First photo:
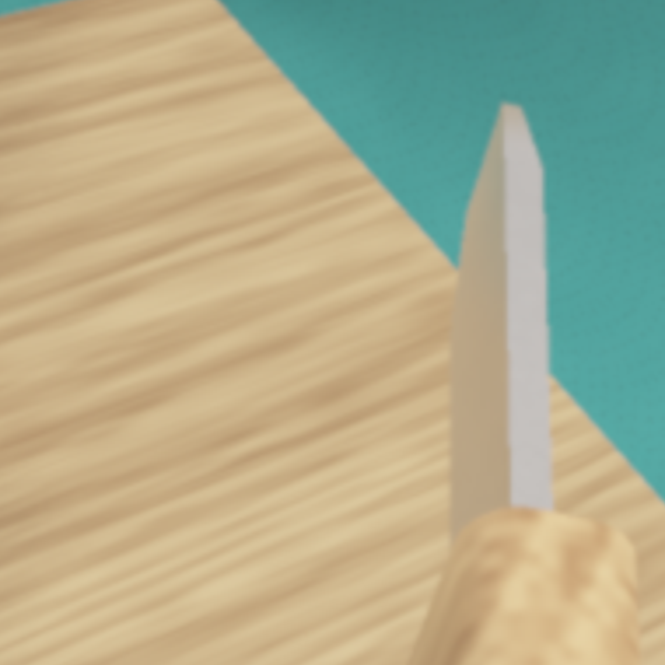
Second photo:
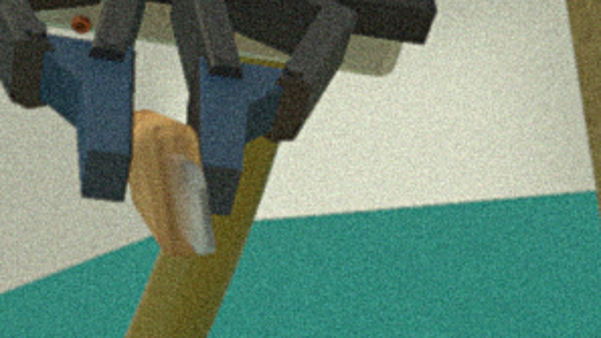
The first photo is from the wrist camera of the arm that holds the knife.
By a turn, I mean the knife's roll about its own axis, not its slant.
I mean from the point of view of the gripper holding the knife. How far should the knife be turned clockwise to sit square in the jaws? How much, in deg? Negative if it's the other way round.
-16

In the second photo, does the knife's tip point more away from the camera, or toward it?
Toward

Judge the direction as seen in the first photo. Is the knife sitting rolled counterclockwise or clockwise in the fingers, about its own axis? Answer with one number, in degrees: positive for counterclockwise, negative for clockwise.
-16
